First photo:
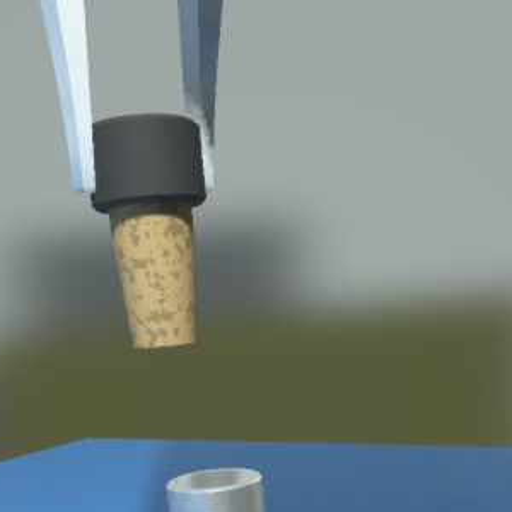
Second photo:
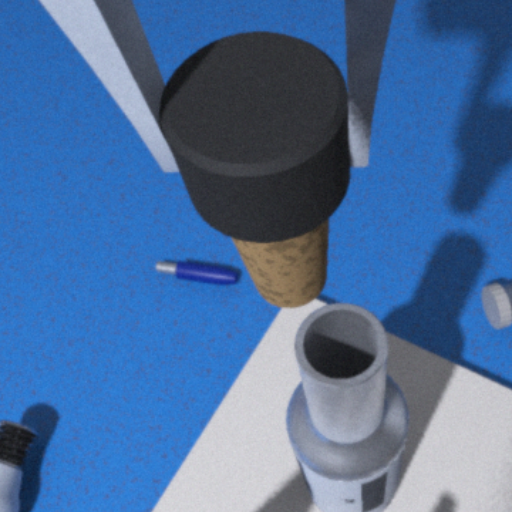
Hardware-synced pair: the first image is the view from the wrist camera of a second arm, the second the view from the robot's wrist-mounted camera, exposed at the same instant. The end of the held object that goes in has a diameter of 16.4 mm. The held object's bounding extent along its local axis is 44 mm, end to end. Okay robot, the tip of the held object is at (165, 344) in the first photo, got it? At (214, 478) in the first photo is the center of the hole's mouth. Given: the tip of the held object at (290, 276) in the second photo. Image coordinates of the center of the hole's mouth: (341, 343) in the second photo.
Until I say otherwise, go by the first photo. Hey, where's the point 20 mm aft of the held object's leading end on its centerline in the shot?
(154, 246)
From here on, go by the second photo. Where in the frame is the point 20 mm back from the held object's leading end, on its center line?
(276, 210)
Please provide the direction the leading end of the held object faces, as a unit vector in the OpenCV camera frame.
[0.04, 0.41, 0.91]
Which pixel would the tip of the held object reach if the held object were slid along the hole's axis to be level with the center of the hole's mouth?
(304, 344)
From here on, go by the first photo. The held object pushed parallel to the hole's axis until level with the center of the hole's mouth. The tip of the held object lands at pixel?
(180, 485)
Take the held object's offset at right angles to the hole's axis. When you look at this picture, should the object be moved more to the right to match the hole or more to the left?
right
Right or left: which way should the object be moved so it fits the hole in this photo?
right
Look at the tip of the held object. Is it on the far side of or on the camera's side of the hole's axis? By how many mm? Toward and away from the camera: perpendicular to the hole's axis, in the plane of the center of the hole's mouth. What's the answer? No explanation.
3 mm to the camera's side
